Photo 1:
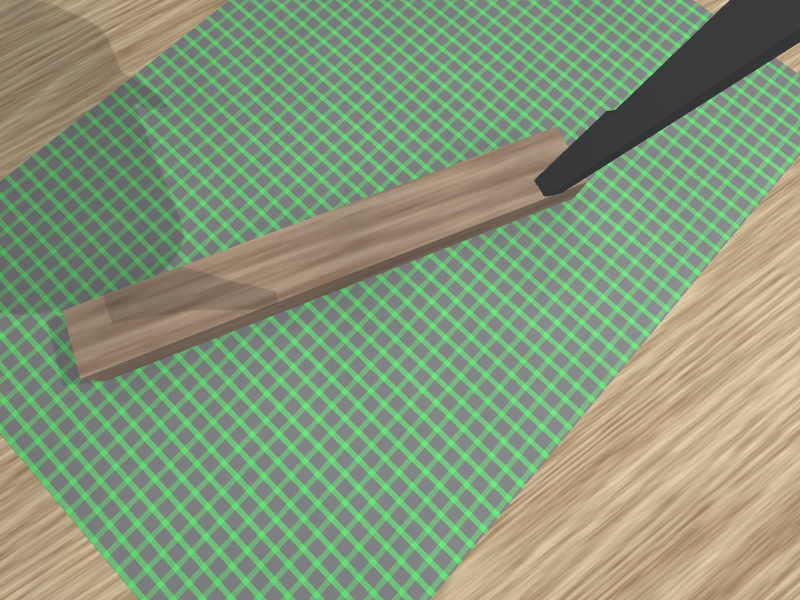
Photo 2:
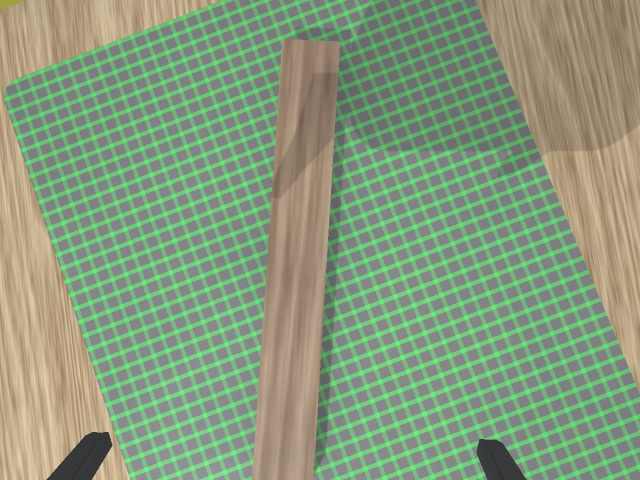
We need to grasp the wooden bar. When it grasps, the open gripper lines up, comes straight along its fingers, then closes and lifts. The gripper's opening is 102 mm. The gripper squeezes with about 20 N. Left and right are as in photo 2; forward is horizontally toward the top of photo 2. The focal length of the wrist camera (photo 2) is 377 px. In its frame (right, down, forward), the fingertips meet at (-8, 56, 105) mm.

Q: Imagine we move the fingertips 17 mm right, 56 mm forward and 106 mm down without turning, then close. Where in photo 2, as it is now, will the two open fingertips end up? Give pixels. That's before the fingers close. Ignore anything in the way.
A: (250, 249) and (430, 250)

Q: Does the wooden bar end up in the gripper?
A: Yes

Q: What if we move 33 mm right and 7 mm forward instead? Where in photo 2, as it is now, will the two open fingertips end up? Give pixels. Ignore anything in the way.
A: (227, 414) and (597, 420)

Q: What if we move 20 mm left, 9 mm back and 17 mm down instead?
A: (80, 441) and (394, 447)

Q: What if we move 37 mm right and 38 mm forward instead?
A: (242, 301) and (607, 304)

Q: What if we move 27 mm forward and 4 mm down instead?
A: (122, 337) and (469, 341)

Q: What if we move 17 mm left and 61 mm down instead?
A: (151, 372) and (382, 376)

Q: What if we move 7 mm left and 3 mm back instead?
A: (86, 449) and (452, 456)
